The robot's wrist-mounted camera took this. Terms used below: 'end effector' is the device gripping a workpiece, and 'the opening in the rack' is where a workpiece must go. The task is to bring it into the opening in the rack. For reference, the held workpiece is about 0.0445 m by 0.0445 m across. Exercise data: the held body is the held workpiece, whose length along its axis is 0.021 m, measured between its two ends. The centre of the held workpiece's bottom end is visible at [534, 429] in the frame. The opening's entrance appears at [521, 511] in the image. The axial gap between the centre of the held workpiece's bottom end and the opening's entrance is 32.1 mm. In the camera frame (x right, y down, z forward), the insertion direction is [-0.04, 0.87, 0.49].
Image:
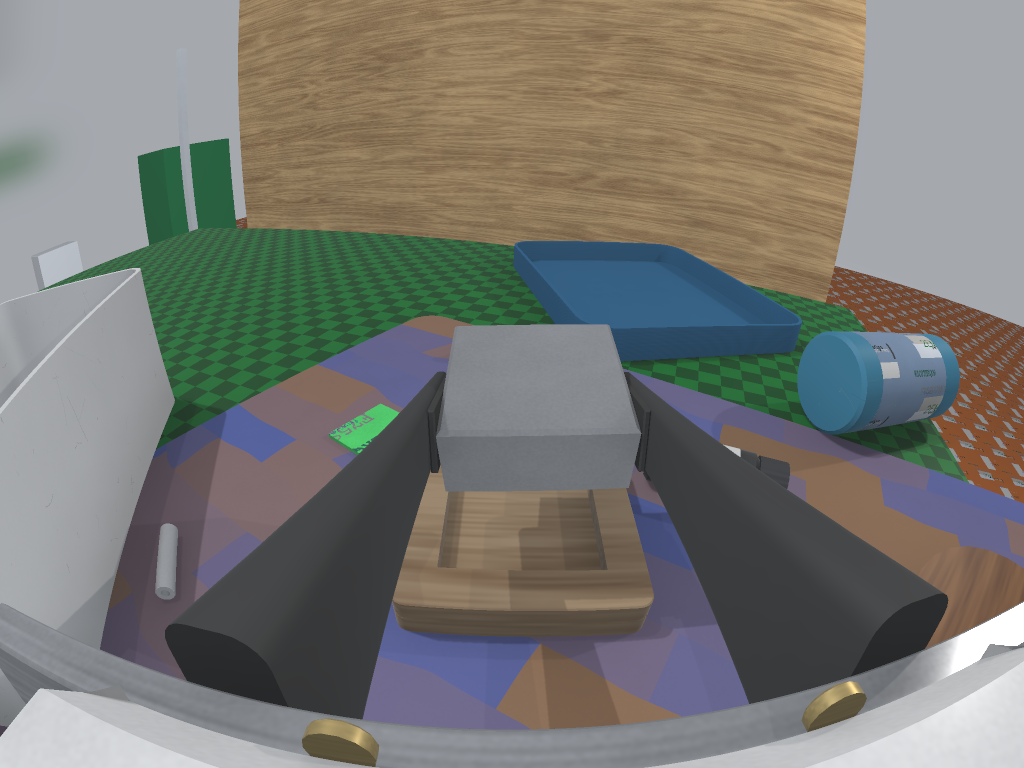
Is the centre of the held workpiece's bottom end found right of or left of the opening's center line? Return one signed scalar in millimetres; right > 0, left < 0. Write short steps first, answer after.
Leading end at [534, 429], opening at [521, 511]
Gap along the axis ≈ 32.1 mm
Pushed straight in, it lands at [528, 513]
Its miss has a component of 6.6 px right
Scale that way ≈ 3.19 px/mm
Offset = 6.6 / 3.19 = 2.1 mm
Answer: +2.1
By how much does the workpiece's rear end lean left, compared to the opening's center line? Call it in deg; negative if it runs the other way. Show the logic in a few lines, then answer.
Leading end at [534, 429]
20 mm back along its center line: [535, 371]
If it were straight, that would be at [539, 364]
The difference has a component of 3.4 px left
At about 4.0 px/mm, that's 3.4 / 4.0 = 0.8 mm
Its rear end leans asin(0.8 / 20) = 2° that way, so its leading end points right
Answer: +2
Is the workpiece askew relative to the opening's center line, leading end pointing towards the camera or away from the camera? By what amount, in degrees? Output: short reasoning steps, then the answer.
Leading end at [534, 429]
20 mm back along its center line: [535, 371]
If it were straight, that would be at [539, 364]
The difference has a component of 5.8 px towards the camera
At about 1.84 px/mm, that's 5.8 / 1.84 = 3.2 mm
Its rear end leans asin(3.2 / 20) = 9° that way, so its leading end points away from the camera
Answer: Away, 9°
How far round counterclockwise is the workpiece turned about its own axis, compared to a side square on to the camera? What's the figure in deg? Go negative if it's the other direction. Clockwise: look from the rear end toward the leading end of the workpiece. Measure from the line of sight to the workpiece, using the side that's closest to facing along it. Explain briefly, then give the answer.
Across its leading end, its midline runs from [457, 430] to [611, 428]
Square to the camera, that would run from [457, 428] to [611, 430]
So it's rolled about 3° counterclockwise
Answer: +3
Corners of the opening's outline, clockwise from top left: [452, 461], [587, 465], [607, 569], [437, 567]
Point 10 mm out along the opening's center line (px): [523, 487]
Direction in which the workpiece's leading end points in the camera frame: [0.02, 0.78, 0.62]
